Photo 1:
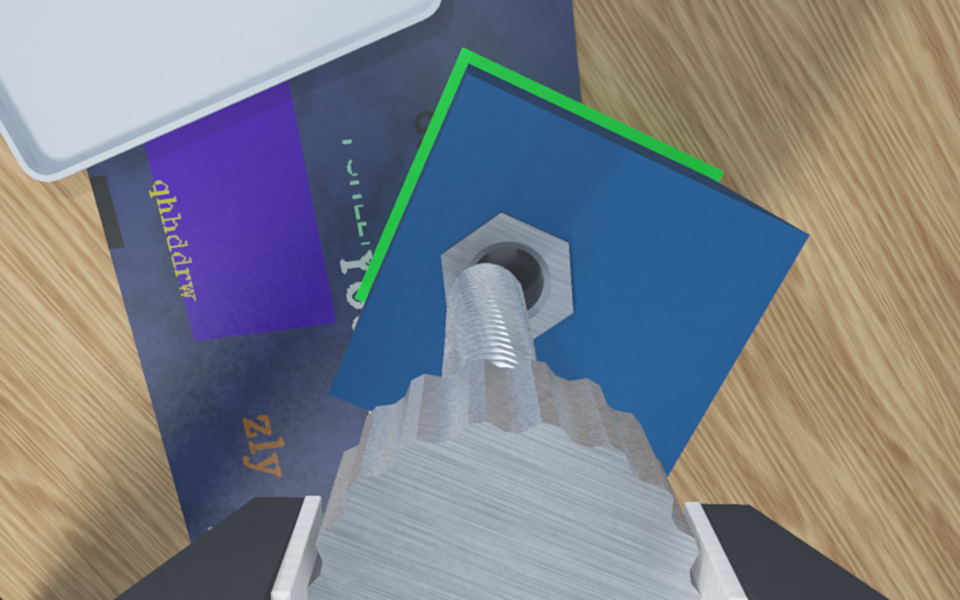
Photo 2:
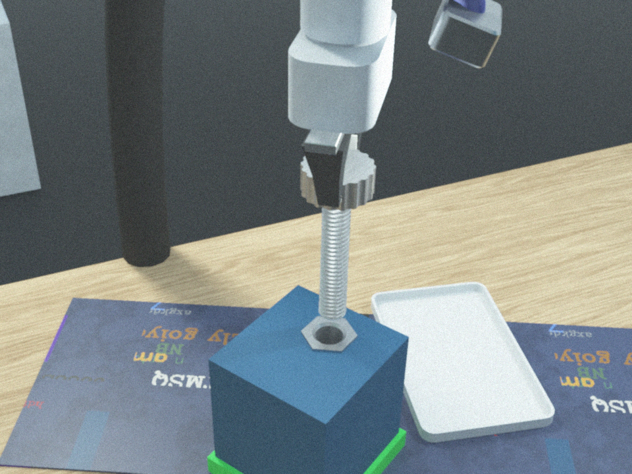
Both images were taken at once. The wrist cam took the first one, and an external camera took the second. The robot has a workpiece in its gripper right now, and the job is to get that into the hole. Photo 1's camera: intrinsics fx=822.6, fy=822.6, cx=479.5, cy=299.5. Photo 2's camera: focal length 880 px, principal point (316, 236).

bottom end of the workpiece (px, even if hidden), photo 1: (485, 297)
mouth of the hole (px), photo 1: (507, 284)
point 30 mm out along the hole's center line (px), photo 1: (513, 318)
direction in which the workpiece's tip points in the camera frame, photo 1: [-0.01, -0.30, 0.95]
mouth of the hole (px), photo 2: (329, 333)
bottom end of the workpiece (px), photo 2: (332, 312)
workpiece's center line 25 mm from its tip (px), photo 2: (333, 284)
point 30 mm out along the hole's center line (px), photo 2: (330, 301)
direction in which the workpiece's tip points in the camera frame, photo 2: [-0.02, 0.82, 0.58]
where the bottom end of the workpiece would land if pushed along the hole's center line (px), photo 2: (331, 327)
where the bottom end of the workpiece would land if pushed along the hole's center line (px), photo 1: (484, 281)
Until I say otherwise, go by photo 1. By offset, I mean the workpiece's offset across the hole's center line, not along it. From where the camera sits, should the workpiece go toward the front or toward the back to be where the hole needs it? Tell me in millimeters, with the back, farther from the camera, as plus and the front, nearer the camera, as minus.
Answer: +1.4 mm
